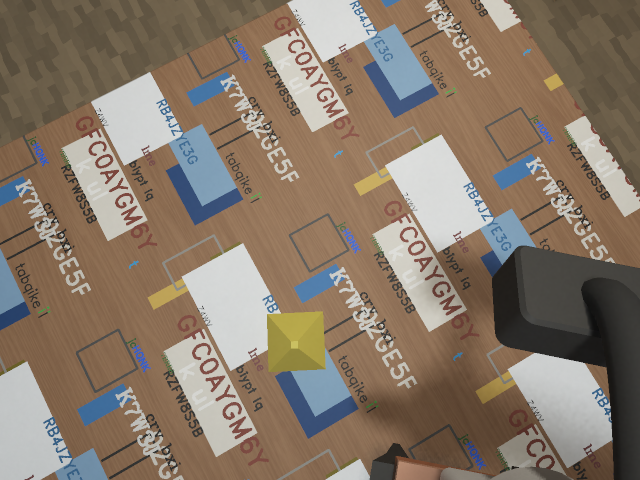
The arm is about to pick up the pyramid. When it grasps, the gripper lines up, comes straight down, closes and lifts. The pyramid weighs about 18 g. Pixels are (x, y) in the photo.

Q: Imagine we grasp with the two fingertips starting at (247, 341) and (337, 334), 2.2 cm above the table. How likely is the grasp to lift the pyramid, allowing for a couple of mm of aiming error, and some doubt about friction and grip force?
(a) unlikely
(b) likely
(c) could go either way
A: c
